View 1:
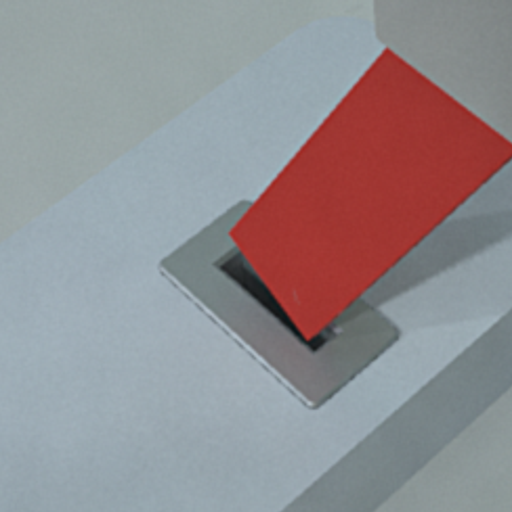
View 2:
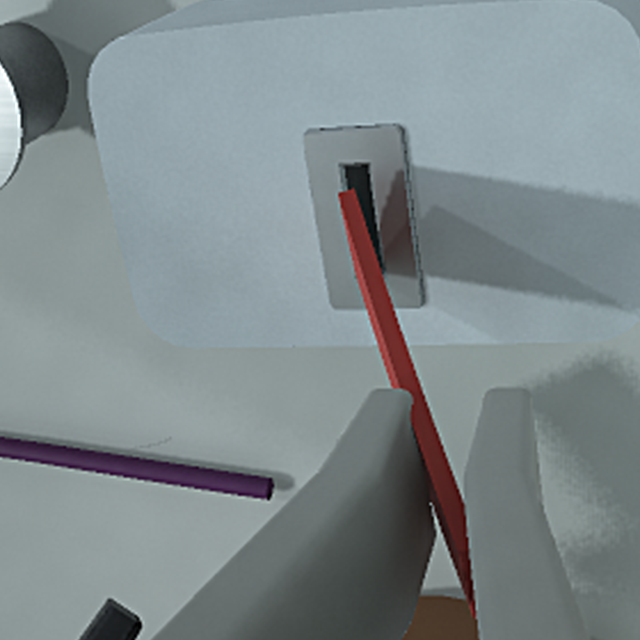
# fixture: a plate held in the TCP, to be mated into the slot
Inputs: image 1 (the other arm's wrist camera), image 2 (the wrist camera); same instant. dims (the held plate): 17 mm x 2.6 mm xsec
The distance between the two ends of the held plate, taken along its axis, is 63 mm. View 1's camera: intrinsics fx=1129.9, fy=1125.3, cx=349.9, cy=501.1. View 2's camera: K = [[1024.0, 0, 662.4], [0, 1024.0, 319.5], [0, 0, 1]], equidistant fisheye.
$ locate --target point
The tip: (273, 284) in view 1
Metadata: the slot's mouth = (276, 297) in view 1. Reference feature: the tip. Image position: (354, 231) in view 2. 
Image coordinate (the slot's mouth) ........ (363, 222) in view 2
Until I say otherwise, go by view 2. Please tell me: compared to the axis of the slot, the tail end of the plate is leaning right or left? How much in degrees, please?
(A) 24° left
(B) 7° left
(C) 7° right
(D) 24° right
D
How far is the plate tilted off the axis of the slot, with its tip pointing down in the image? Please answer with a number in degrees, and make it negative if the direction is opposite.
-20
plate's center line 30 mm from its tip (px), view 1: (408, 145)
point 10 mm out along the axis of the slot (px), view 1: (272, 252)
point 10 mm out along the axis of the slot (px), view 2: (345, 248)
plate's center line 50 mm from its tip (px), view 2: (443, 495)
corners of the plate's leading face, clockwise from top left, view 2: (337, 192), (354, 187), (370, 268), (355, 272)
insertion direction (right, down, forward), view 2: [0.00, -0.46, 0.89]
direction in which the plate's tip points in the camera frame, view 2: [-0.41, -0.70, 0.59]
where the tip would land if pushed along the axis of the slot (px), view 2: (360, 223)
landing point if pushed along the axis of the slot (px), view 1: (274, 299)
